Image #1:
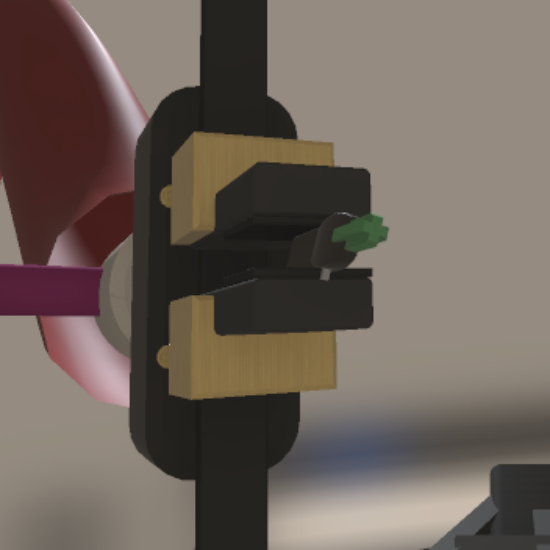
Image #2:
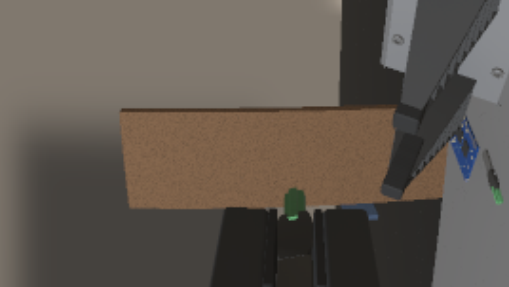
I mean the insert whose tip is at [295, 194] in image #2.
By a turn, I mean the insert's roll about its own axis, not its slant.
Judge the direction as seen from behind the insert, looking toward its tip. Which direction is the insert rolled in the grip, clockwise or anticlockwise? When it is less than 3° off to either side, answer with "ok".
Anticlockwise
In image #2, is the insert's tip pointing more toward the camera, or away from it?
Away
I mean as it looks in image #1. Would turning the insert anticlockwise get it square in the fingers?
Yes
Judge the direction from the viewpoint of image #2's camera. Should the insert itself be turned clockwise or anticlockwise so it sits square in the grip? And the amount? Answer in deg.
Clockwise, 14°
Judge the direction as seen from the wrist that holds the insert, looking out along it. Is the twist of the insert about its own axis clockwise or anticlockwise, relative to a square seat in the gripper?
Anticlockwise
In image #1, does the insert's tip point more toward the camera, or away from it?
Toward
